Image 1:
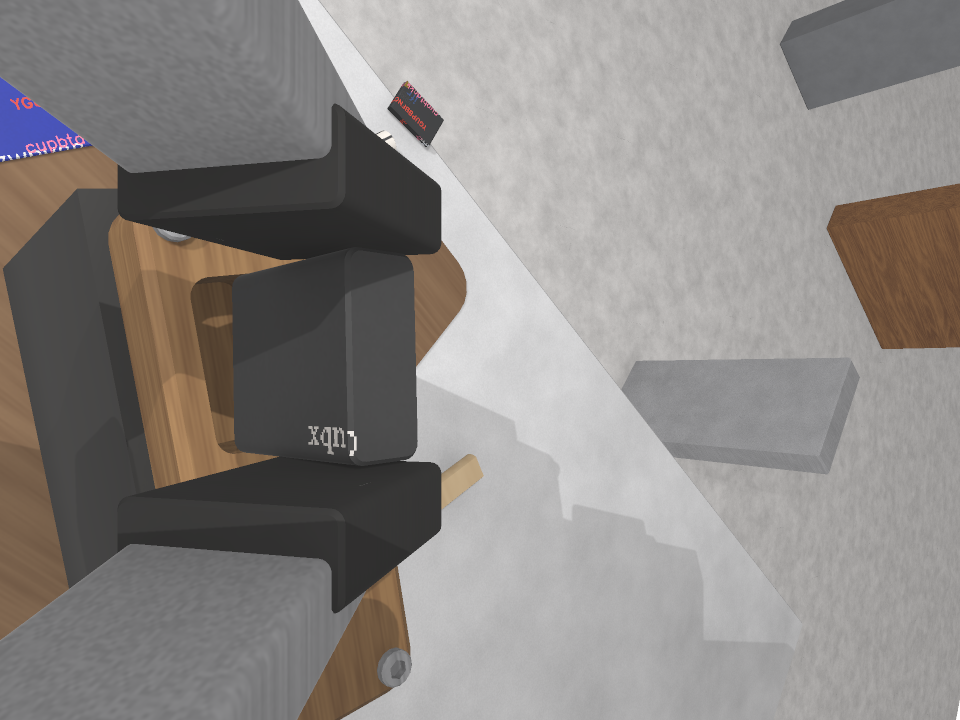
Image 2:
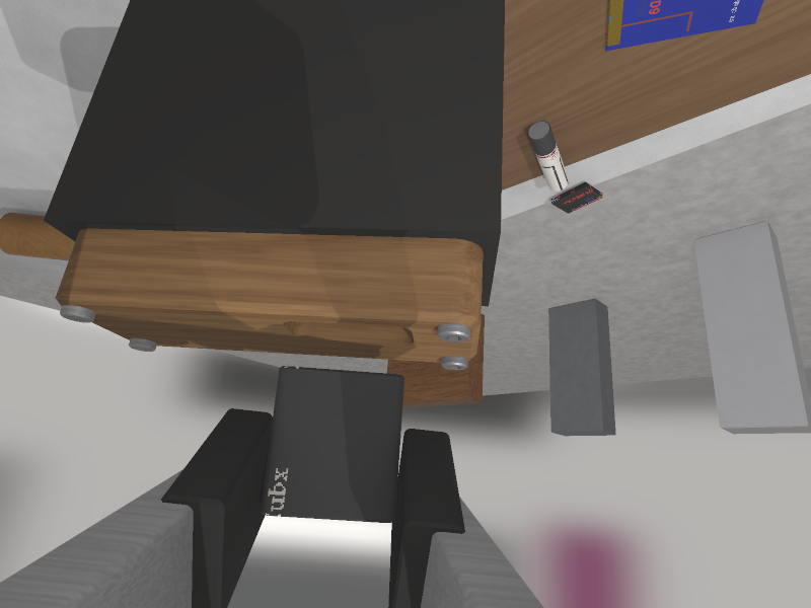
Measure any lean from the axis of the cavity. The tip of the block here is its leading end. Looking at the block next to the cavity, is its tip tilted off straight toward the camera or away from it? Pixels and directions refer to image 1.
Its tip is tilted off toward the camera.

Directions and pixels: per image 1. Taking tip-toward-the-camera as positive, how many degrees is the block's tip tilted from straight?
7 degrees

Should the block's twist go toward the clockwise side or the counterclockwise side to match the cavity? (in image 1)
counterclockwise

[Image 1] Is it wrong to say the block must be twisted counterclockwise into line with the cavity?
No
